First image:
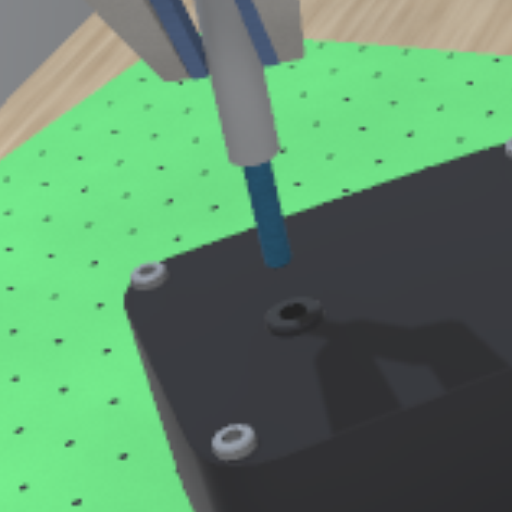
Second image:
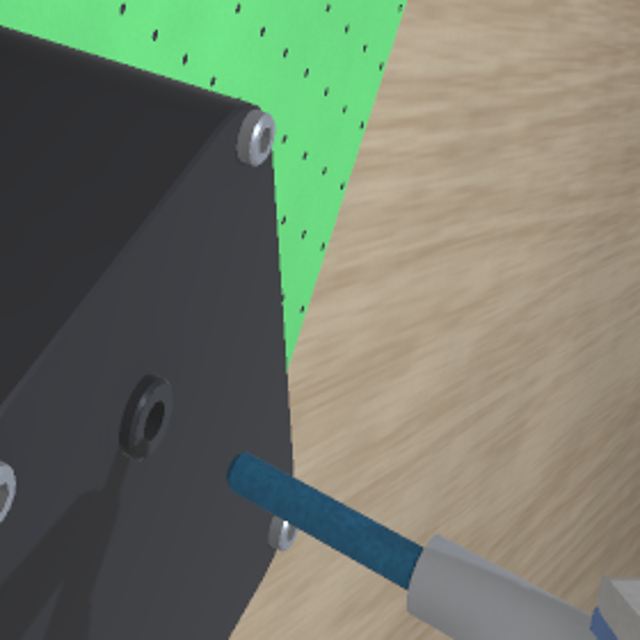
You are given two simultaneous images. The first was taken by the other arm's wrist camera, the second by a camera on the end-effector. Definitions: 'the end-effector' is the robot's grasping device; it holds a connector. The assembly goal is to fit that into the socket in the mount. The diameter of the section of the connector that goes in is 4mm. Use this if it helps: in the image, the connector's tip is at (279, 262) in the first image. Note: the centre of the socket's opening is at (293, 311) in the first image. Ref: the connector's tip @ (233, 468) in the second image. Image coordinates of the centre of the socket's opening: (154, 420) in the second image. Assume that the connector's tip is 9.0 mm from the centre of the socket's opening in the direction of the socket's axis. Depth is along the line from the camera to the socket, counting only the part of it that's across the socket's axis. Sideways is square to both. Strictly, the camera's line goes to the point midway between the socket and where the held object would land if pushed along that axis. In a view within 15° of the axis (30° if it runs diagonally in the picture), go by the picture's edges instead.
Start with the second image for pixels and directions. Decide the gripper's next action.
Tilt the connector's tail end 3 degrees up in the image, pivoting on its tip. Move the connector 0.7 mm up in the image and 0.9 mm away from the camera. Then guide it straight in.
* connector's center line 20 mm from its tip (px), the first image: (251, 140)
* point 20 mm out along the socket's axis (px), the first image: (262, 191)
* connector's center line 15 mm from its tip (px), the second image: (389, 554)
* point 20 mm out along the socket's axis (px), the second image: (353, 518)
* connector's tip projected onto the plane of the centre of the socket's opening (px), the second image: (148, 426)
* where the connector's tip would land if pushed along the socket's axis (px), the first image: (292, 316)

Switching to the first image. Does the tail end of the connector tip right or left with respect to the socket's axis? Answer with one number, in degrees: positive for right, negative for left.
1
